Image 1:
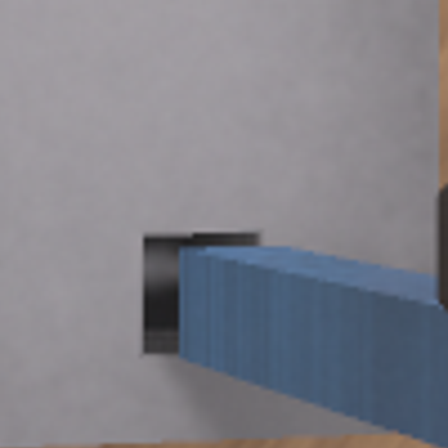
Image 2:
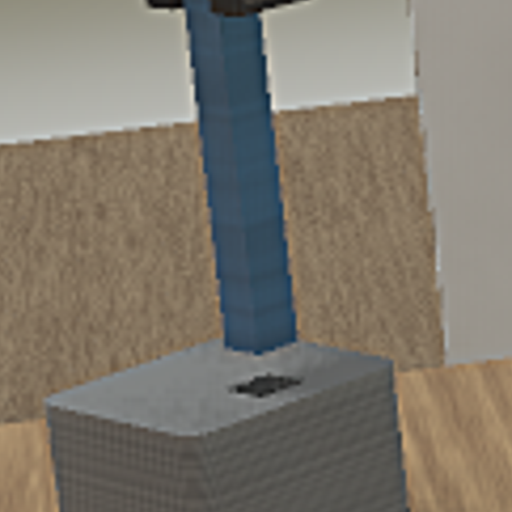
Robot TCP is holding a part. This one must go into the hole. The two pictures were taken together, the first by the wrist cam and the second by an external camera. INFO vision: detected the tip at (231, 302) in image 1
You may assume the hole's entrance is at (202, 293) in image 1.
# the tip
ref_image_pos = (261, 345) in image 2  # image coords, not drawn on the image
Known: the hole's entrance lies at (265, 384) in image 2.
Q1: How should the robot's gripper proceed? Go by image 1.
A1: It's lined up and straight, so guide it straight in.
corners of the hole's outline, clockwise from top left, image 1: (145, 235), (258, 233), (258, 351), (145, 354)
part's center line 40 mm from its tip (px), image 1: (428, 354)
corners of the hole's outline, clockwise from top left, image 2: (224, 388), (268, 372), (305, 380), (261, 396)
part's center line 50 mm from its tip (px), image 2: (226, 46)
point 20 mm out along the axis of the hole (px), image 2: (251, 267)
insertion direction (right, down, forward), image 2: [0.08, 0.97, 0.22]
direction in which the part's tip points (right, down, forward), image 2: [0.08, 0.97, 0.22]
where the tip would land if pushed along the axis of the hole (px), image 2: (266, 384)
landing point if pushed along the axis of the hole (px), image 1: (204, 295)
